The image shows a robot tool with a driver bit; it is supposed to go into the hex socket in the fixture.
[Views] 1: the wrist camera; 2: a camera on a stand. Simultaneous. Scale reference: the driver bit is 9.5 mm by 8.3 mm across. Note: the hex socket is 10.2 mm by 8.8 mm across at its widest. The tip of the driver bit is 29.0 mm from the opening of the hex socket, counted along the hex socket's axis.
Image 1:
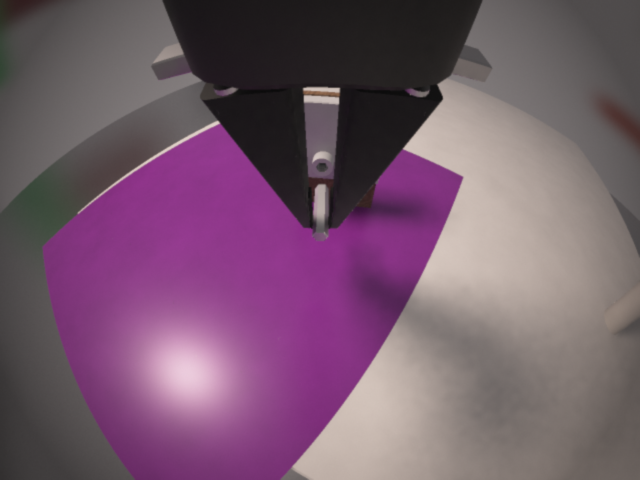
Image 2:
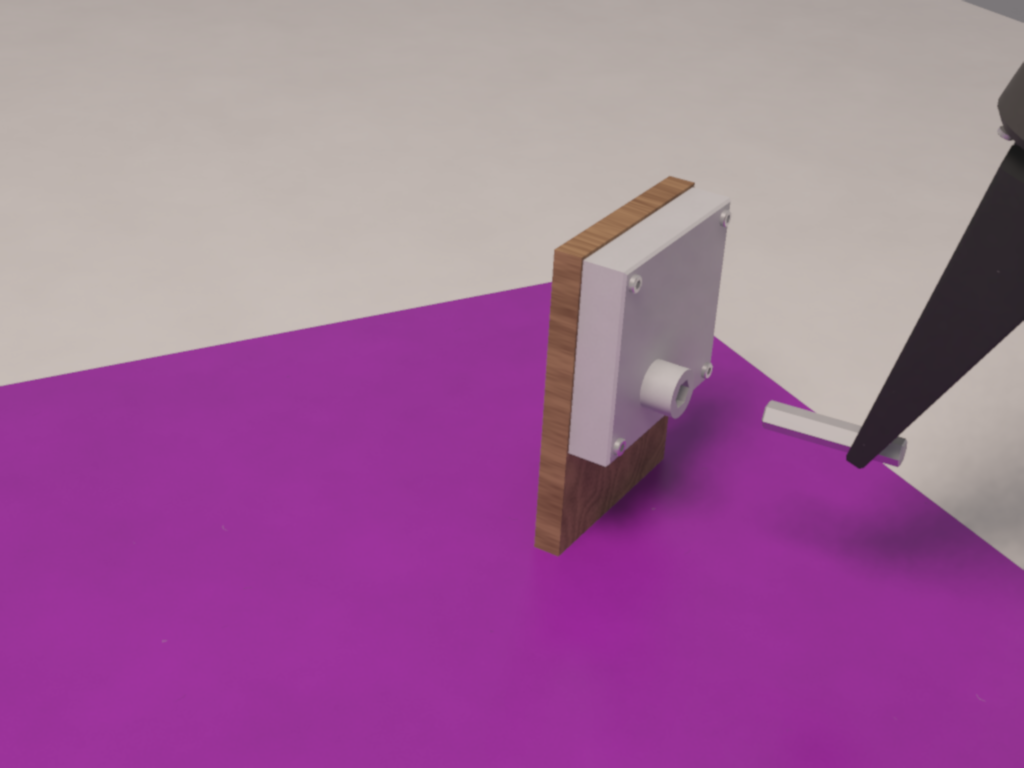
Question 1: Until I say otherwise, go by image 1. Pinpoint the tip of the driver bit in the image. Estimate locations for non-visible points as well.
(321, 188)

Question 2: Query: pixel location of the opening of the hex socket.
(322, 167)

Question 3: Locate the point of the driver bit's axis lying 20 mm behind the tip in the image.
(321, 207)

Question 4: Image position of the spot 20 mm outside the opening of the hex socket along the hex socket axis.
(319, 182)

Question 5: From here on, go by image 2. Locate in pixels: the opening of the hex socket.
(682, 393)

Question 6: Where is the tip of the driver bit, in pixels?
(766, 414)

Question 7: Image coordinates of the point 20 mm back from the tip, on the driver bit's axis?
(825, 430)

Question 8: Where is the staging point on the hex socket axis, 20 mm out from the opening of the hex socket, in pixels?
(736, 412)

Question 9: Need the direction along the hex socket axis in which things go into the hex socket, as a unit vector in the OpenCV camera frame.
[-0.85, -0.30, 0.44]

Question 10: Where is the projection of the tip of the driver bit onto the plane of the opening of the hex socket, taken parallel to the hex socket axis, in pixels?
(686, 387)

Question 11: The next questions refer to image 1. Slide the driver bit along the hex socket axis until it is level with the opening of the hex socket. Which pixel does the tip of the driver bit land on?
(325, 166)

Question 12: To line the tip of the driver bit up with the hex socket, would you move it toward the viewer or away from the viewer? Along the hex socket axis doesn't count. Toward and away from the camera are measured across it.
Away

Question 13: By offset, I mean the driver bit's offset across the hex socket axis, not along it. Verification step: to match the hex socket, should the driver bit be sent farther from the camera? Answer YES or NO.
YES

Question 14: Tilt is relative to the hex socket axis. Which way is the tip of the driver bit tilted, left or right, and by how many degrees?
Left, 5 degrees

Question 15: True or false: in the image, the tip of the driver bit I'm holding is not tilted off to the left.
False

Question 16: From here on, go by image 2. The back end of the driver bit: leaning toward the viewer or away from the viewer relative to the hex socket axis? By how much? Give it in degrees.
4° away

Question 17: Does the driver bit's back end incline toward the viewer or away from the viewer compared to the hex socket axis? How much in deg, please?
4° away
